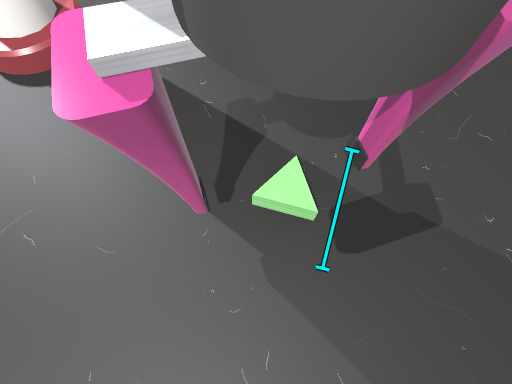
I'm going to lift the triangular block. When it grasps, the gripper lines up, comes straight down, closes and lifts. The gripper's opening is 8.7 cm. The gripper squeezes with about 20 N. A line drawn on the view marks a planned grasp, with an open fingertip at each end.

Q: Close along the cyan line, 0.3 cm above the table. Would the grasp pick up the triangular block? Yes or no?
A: No

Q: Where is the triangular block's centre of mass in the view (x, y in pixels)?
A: (287, 191)
